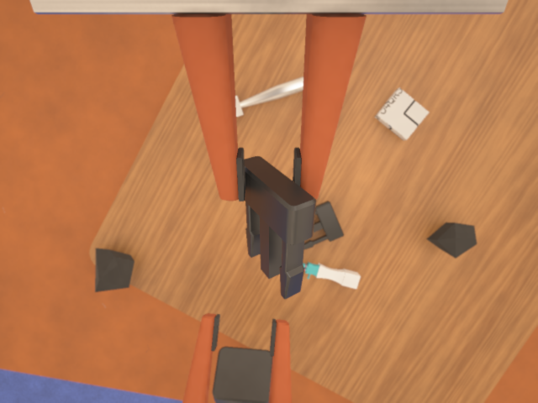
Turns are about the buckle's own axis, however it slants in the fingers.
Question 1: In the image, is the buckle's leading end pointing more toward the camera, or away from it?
Away
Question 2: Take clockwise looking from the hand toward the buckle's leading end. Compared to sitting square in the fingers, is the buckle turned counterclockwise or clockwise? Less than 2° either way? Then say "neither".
Counterclockwise
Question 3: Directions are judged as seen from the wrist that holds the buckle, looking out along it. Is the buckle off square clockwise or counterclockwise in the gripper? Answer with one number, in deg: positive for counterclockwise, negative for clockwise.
31
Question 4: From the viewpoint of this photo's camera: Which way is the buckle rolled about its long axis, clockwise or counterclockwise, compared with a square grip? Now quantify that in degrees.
31° counterclockwise
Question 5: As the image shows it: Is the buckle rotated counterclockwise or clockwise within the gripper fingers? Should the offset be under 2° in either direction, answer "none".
Counterclockwise
